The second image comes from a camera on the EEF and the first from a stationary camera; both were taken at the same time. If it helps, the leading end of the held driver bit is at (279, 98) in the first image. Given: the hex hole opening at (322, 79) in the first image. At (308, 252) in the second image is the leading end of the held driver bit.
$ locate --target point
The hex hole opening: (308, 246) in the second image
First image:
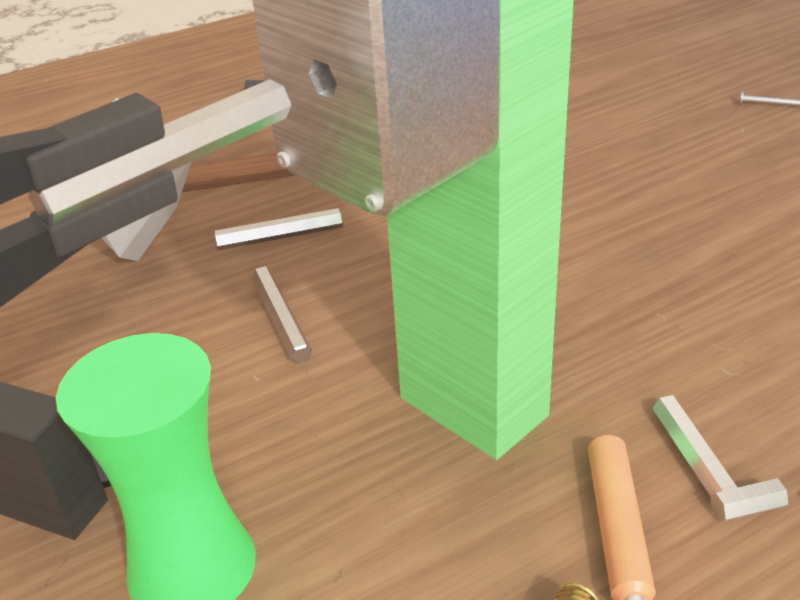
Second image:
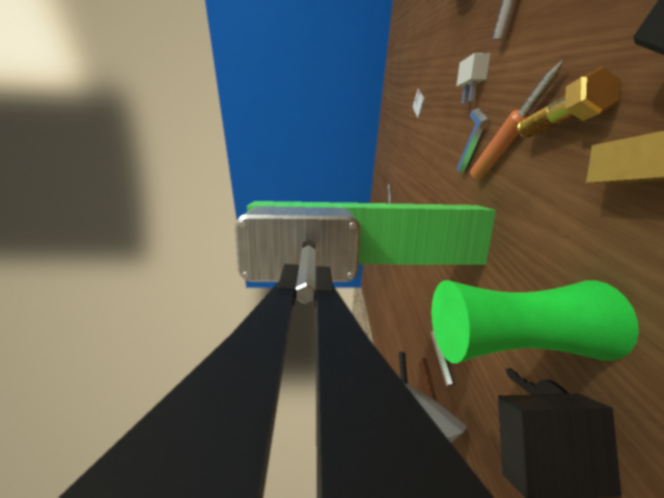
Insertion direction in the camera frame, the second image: [-0.06, -0.28, 0.96]
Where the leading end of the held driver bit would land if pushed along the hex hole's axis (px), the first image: (322, 78)
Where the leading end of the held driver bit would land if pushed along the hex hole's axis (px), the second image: (308, 246)

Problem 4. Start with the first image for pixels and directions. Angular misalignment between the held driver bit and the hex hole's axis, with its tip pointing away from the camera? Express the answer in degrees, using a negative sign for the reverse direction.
0
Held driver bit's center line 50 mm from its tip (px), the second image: (305, 286)

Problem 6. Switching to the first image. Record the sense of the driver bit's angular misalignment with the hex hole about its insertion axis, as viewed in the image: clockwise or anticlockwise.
clockwise

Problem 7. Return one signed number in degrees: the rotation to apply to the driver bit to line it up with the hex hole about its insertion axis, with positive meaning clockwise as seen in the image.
-4
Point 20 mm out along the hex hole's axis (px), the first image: (253, 110)
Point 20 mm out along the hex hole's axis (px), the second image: (308, 256)
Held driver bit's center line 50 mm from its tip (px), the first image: (76, 188)
